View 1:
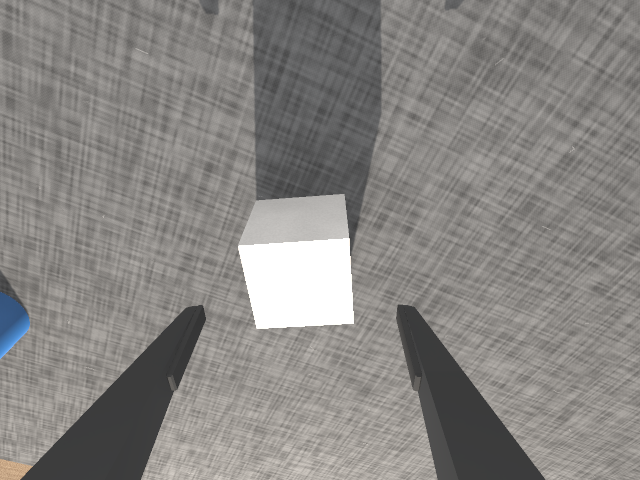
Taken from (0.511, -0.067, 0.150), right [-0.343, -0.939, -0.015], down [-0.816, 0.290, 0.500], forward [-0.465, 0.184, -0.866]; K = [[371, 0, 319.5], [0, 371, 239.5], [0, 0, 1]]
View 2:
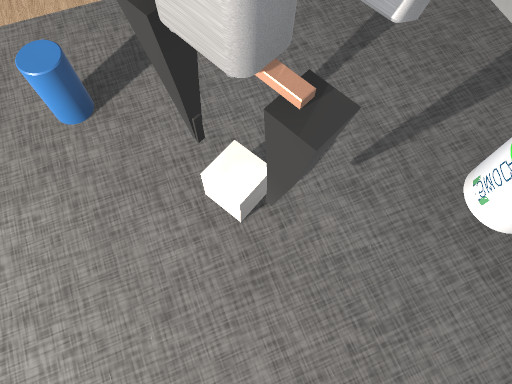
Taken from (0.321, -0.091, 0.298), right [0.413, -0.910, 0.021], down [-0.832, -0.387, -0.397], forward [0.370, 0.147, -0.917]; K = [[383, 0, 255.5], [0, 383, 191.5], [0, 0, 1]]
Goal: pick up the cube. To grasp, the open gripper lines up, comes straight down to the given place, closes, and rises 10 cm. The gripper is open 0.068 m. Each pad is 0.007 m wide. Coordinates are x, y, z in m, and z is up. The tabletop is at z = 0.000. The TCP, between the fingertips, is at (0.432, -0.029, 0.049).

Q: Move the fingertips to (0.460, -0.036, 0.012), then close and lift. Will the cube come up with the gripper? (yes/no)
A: no

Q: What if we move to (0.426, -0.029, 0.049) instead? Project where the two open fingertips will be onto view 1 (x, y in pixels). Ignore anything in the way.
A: (212, 323) and (400, 322)

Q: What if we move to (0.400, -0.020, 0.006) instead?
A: (243, 304) and (379, 304)

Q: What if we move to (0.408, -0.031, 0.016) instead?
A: (253, 300) and (401, 299)

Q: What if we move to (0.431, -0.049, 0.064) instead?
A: (248, 331) and (468, 330)

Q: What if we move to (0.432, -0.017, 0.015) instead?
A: (203, 267) and (357, 266)

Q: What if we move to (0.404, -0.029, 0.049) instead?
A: (240, 363) and (414, 363)

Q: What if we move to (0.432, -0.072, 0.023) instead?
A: (318, 240) and (491, 239)
